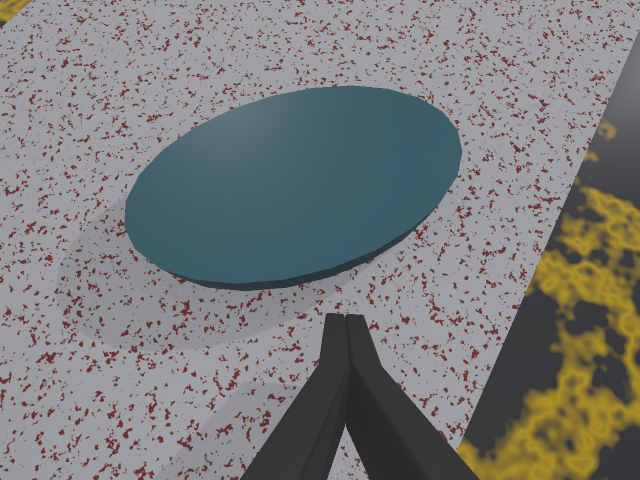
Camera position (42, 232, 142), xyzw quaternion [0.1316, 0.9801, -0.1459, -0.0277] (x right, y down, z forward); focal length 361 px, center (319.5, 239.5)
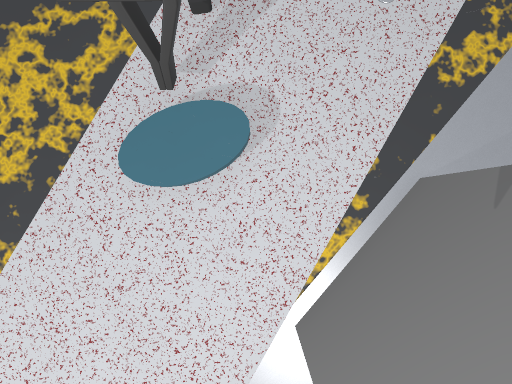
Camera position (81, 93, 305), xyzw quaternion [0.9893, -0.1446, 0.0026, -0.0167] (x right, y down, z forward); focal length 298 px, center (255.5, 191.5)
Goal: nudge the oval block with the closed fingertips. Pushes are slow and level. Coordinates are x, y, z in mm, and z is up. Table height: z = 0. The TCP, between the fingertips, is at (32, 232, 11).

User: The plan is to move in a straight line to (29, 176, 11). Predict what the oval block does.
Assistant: It slides along with almost no turn.
